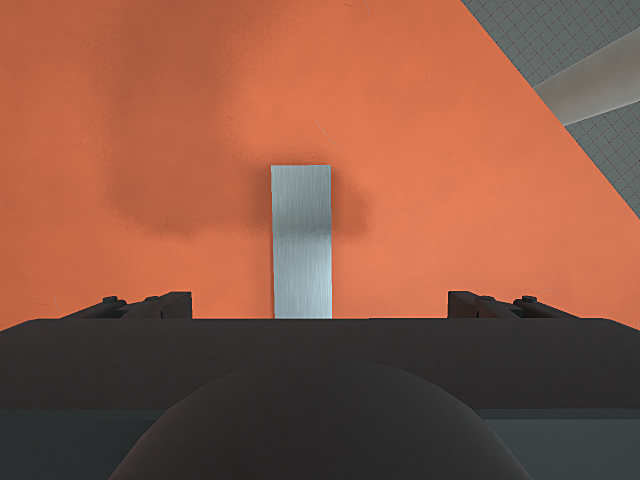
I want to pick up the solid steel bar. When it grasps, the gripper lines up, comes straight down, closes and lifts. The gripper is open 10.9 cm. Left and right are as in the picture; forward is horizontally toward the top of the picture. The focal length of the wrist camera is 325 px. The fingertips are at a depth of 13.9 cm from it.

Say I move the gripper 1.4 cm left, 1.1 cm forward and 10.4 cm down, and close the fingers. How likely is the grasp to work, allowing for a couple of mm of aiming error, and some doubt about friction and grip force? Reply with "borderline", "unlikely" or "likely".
borderline

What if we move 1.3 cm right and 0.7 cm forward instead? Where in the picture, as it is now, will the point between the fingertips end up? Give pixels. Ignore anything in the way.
[351, 301]

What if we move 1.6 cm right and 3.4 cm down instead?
[349, 295]

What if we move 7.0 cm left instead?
[155, 317]

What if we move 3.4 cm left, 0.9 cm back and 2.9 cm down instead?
[255, 316]
